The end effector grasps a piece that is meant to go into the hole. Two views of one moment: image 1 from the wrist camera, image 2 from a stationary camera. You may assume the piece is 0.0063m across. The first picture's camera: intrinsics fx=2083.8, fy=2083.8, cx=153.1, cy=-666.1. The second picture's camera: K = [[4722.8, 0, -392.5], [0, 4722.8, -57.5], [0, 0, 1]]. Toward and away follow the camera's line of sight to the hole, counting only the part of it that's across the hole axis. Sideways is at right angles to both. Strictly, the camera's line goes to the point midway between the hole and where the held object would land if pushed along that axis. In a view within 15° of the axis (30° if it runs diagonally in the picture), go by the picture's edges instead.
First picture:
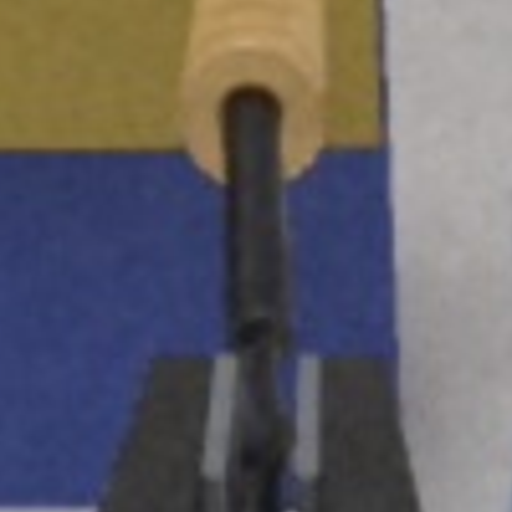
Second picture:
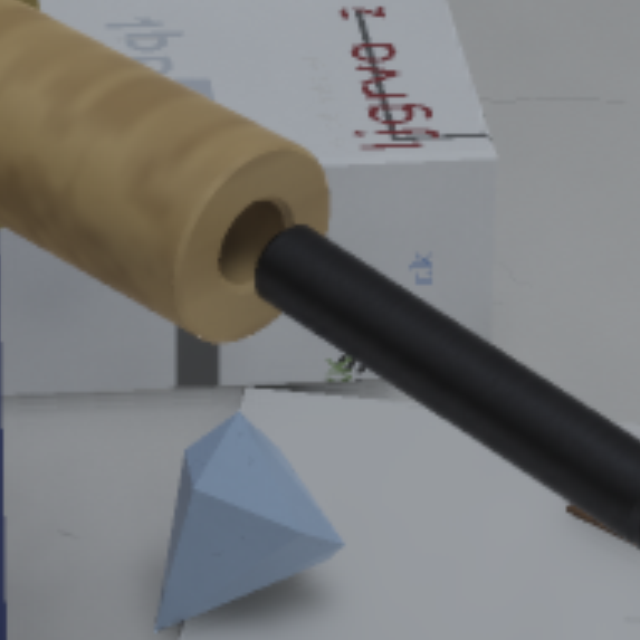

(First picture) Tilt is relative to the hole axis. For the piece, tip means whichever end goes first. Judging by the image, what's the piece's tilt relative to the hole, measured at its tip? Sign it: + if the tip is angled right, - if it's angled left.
-4°

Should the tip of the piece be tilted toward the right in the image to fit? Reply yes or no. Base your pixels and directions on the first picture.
yes

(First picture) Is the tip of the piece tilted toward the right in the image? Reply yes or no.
no

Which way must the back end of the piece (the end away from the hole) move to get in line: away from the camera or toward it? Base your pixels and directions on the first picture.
Toward it
